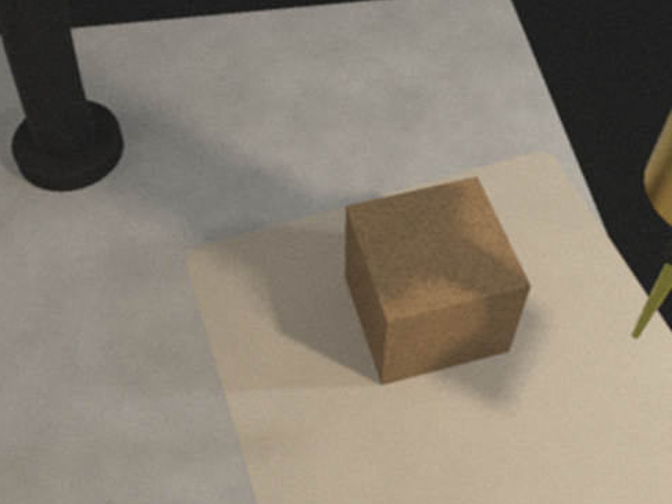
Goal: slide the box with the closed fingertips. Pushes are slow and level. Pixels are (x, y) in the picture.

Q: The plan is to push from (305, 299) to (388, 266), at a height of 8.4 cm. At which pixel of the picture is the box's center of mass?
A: (429, 280)

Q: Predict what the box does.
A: It slides along with almost no turn.
